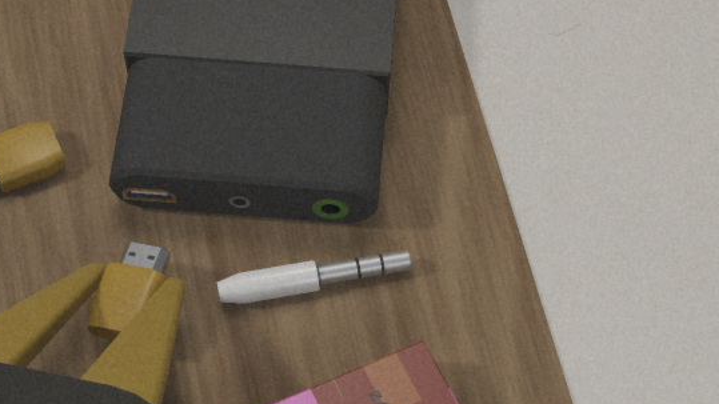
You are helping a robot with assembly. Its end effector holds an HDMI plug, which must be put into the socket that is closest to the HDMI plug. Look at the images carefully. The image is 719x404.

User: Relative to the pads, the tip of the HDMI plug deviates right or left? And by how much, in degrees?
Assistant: 0°
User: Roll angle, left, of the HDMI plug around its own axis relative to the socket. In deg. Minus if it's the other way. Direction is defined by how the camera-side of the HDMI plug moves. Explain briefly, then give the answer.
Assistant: Across its tip, its midline runs from (126, 244) to (169, 251)
Matched to the socket, that would run from (126, 242) to (170, 253)
So it's rolled about 9° left
Answer: 9
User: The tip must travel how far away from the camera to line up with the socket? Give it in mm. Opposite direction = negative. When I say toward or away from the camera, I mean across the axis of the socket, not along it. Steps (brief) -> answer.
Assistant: Tip at (148, 247), socket at (148, 195)
Gap along the axis ≈ 20.1 mm
Pushed straight in, it lands at (157, 191)
Its miss has a component of 4.5 px towards the camera
Scale that way ≈ 1.65 px/mm
Offset = 4.5 / 1.65 = 2.7 mm
Answer: 2.7
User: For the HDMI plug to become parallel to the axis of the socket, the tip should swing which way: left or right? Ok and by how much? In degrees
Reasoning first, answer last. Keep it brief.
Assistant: Tip at (148, 247)
30 mm back along its center line: (114, 332)
If it were straight, that would be at (134, 336)
The difference has a component of 20.2 px left
At about 3.44 px/mm, that's 20.2 / 3.44 = 5.9 mm
Its tail end leans asin(5.9 / 30) = 11° that way, so its tip points right
Answer: Left, 11°
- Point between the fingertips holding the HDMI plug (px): (138, 277)
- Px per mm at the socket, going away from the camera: 1.6
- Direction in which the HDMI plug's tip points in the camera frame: [0.27, -0.85, 0.45]
